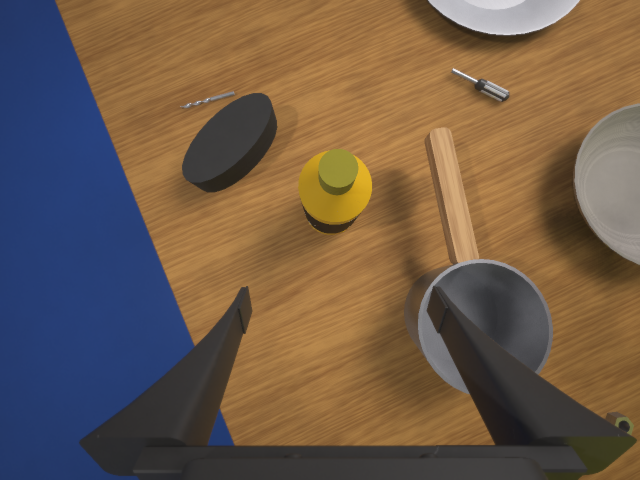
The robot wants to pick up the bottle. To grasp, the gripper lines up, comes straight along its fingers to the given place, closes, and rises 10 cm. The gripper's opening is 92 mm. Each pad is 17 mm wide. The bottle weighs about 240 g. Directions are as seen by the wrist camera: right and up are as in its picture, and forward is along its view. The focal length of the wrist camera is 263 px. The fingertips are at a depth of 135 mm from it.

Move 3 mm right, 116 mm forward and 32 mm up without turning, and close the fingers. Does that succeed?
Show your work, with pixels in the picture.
Open fingertips: (285, 238) and (382, 237)
Their height above the table: 65 mm
Way in: clear.
Between the pads: nothing. They close 4 mm to the side of it.
Answer: No.

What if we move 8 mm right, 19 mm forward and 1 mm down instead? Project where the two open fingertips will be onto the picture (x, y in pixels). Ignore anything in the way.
(273, 293) and (430, 292)

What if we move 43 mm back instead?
(217, 326) and (481, 326)

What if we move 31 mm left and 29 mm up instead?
(189, 243) and (368, 242)

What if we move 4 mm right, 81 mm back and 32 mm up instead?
(167, 231) and (611, 230)
